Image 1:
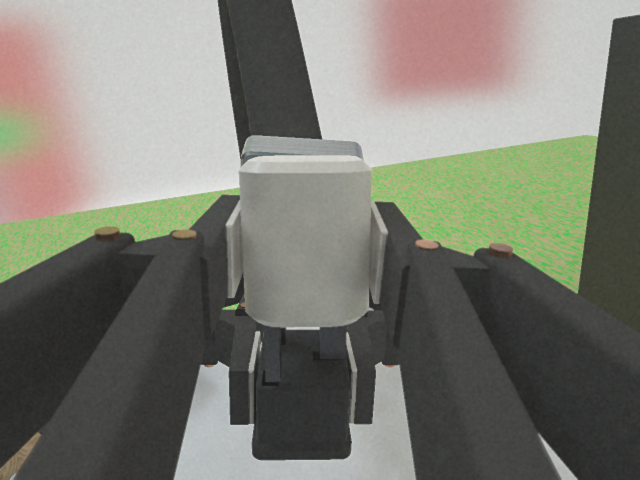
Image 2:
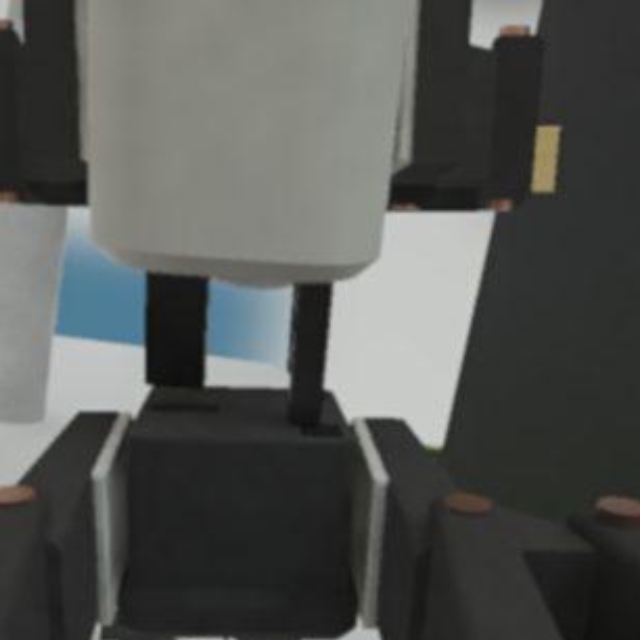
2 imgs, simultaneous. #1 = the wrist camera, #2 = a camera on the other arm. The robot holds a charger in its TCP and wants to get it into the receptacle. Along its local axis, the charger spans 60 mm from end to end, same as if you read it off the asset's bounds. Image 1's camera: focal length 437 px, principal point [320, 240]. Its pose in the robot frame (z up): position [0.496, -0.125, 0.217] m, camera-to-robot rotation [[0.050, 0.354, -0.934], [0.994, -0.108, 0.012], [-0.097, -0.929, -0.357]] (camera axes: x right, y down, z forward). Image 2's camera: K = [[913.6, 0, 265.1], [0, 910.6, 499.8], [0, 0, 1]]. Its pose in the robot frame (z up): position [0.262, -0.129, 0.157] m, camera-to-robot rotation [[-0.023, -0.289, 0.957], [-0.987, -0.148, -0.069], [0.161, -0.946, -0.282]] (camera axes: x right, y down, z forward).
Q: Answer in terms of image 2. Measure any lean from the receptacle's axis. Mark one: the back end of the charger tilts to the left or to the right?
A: right
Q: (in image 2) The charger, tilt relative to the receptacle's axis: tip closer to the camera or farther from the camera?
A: farther
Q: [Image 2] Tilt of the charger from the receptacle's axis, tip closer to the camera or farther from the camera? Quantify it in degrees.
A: farther, 6 degrees
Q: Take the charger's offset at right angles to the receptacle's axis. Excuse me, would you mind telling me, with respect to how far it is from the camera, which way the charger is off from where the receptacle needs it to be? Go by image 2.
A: Too far from the camera
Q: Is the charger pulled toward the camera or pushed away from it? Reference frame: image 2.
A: pushed
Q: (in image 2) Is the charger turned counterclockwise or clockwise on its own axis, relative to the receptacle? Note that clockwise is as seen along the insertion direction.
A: clockwise
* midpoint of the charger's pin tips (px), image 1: [308, 357]
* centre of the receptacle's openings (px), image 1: [303, 355]
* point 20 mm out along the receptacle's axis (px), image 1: [304, 298]
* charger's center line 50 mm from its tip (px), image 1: [306, 194]
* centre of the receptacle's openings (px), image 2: [242, 409]
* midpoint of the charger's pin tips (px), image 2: [231, 388]
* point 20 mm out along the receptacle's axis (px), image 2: [245, 252]
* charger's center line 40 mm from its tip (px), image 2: [248, 59]
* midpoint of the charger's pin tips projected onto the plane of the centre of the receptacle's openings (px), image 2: [231, 402]
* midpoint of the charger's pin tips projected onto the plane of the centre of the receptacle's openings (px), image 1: [308, 363]
